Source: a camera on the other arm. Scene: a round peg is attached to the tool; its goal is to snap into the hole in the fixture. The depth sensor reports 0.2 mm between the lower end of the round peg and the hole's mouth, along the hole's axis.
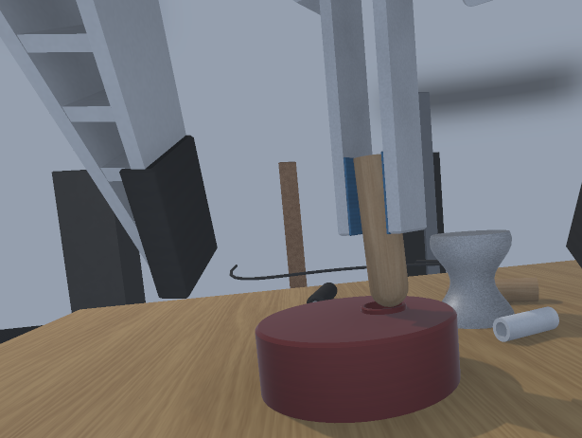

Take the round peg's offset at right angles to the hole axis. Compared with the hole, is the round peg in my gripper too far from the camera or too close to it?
It's too close to the camera.
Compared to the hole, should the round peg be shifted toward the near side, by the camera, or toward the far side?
Toward the far side, 4.7 mm.
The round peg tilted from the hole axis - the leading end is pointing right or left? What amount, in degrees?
right, 3°
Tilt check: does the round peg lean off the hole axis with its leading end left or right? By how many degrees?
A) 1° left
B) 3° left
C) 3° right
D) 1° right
C
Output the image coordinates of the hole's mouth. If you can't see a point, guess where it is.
(383, 304)
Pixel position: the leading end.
(391, 305)
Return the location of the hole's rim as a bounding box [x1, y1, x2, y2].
[363, 300, 402, 309]
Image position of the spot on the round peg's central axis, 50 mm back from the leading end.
(375, 171)
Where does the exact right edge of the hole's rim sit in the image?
(402, 303)
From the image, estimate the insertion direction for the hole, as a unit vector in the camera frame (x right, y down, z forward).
[0.07, 0.99, 0.10]
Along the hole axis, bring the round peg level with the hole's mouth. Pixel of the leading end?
(391, 306)
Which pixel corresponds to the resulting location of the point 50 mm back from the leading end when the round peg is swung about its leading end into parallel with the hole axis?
(381, 170)
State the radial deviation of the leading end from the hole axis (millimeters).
5.6 mm
